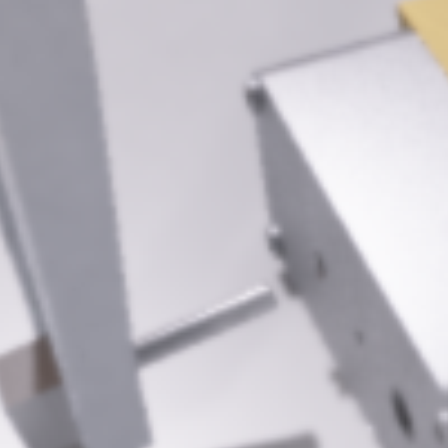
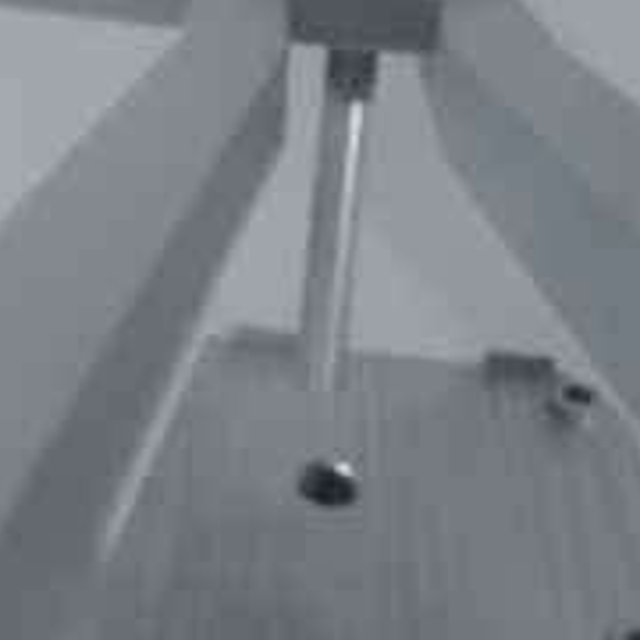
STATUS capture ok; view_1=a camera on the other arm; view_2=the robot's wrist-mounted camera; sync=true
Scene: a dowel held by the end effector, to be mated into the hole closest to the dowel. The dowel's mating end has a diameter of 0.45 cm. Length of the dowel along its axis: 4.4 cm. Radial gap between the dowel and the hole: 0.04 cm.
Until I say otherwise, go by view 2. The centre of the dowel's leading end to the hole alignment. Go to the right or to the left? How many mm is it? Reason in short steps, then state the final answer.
Leading end at (317, 389), hole at (328, 483)
Gap along the axis ≈ 8.4 mm
Pushed straight in, it lands at (308, 471)
Its miss has a component of 21.0 px to the left
Scale that way ≈ 11.32 px/mm
Offset = 21.0 / 11.32 = 1.9 mm
Final answer: right, 1.9 mm
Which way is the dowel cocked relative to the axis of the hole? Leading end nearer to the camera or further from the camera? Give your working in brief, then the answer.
Leading end at (317, 389)
30 mm back along its center line: (352, 54)
If it were straight, that would be at (352, 72)
The difference has a component of 22.7 px further from the camera
At about 4.63 px/mm, that's 22.7 / 4.63 = 4.9 mm
Its back end leans asin(4.9 / 30) = 9° that way, so its leading end points nearer to the camera
Final answer: nearer
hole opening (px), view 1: (319, 265)
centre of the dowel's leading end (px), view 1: (273, 294)
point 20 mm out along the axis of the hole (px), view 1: (198, 303)
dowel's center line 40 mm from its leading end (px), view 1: (34, 400)
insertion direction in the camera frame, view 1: [0.92, -0.30, 0.25]
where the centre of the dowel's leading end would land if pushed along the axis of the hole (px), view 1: (324, 278)
